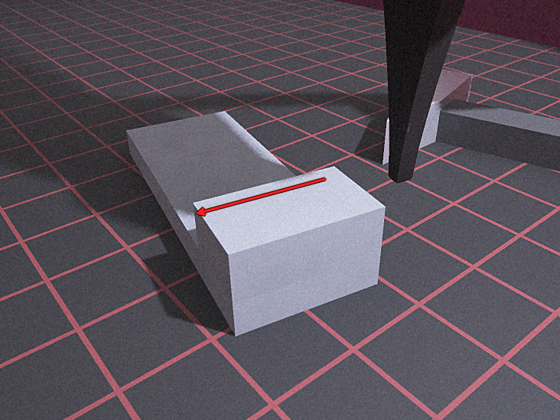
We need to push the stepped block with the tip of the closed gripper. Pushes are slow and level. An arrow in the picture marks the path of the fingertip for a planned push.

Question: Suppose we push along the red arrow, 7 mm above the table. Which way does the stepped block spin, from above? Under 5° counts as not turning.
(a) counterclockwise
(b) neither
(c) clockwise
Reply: a
